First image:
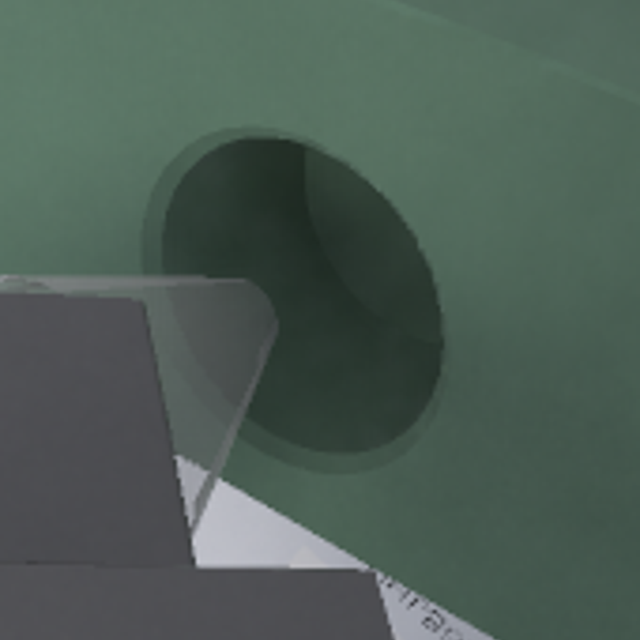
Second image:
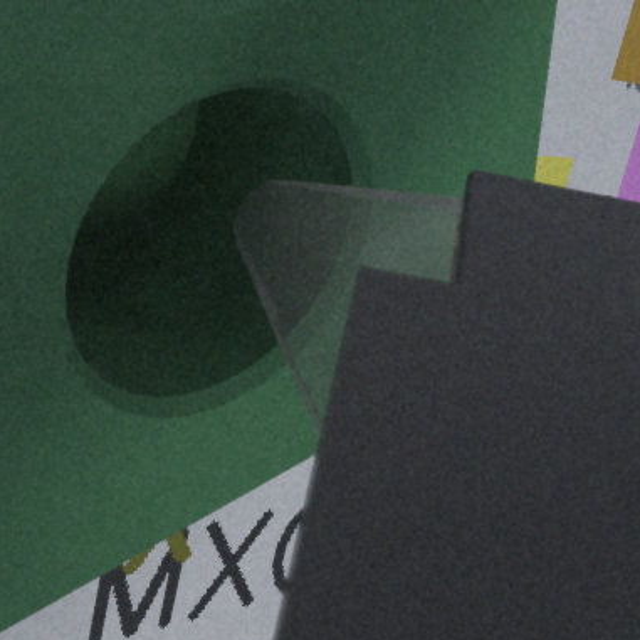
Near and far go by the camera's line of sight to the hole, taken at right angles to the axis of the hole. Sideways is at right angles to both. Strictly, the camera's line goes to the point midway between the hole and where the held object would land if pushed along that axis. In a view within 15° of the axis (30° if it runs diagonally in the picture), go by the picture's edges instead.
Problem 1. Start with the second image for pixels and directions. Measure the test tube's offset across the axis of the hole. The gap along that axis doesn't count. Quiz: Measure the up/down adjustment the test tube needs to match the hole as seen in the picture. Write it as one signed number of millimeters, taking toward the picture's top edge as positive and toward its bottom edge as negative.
-4.8 mm
